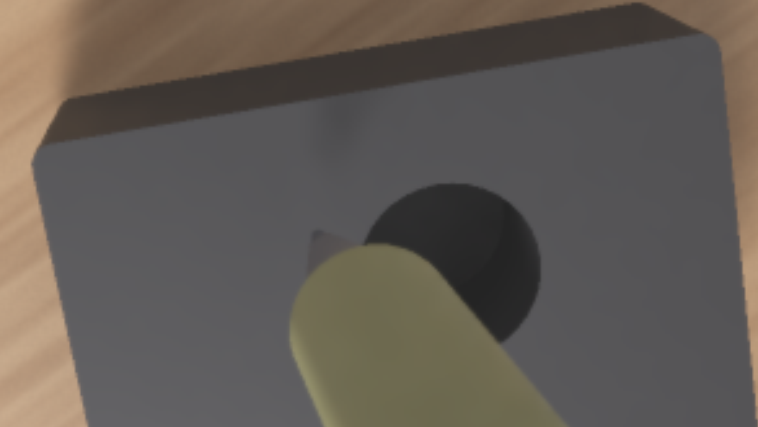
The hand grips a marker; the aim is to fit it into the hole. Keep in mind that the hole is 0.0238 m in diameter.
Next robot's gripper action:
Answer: Tilt the marker's back end 5 degrees left, pivoting on its leading end. Move the marker 14 mm right and 12 mm away from the camera. Then guide it straight in.
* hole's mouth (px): [449, 273]
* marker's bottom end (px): [317, 236]
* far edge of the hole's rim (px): [477, 355]
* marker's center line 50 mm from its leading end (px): [398, 367]
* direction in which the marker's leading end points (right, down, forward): [-0.18, -0.23, 0.96]
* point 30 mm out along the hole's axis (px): [486, 350]
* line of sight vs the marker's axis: 17 degrees
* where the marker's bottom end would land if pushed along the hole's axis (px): [314, 222]
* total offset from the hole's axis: 19 mm
